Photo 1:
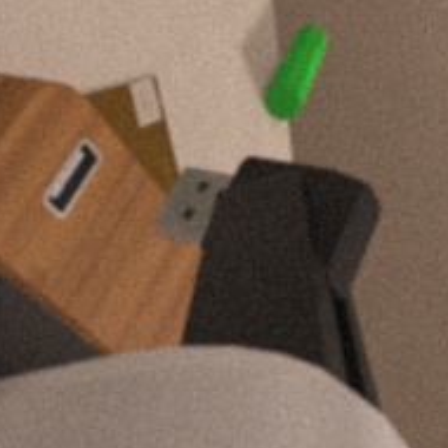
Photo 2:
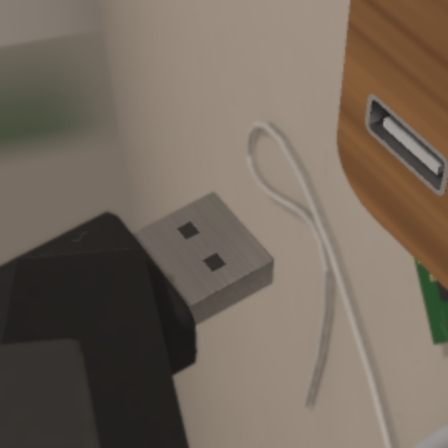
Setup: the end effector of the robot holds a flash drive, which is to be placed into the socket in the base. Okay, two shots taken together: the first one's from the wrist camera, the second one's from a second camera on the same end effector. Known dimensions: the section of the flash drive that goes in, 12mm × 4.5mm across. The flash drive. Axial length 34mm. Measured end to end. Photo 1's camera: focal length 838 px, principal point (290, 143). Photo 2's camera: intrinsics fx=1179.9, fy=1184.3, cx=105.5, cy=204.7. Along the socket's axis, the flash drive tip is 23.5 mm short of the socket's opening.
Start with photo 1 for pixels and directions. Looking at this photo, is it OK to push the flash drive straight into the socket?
Yes. It's lined up and straight, so guide it straight in.
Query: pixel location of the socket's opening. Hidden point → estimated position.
(73, 178)
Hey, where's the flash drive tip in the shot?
(174, 202)
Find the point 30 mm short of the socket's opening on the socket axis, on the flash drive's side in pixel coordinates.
(205, 210)
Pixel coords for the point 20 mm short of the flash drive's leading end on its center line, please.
(276, 223)
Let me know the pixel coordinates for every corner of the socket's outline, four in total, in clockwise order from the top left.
(84, 141), (99, 158), (62, 215), (45, 199)
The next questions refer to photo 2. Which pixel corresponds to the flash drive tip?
(244, 235)
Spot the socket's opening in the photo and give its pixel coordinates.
(405, 144)
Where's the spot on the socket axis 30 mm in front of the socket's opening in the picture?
(197, 263)
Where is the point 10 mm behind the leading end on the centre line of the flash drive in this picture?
(169, 275)
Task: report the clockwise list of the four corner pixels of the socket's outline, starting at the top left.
(372, 97), (445, 162), (439, 192), (368, 127)
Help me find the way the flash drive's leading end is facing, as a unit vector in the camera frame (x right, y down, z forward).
[0.86, -0.44, 0.26]
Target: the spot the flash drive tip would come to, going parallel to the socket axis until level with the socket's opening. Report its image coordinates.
(404, 144)
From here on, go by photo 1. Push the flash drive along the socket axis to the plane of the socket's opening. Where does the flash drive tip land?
(73, 177)
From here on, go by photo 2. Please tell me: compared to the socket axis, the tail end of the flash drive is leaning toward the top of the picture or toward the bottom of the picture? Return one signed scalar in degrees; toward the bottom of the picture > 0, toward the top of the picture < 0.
-1
